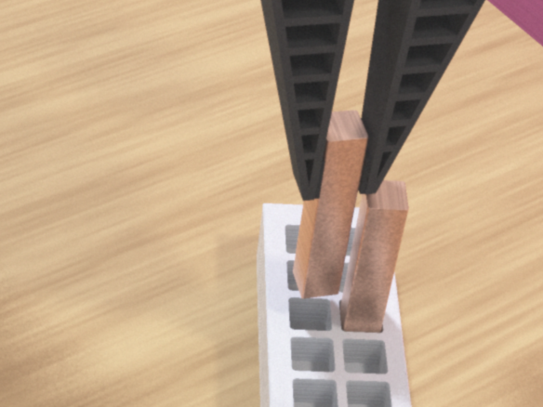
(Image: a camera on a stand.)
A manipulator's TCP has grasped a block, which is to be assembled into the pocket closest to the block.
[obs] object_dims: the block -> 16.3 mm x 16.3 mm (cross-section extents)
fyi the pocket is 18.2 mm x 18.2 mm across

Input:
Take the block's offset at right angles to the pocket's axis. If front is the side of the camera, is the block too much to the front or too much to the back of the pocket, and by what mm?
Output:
Too much to the back, 4.8 mm.
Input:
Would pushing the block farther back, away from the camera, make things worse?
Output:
Yes
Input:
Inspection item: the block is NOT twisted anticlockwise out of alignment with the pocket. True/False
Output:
False
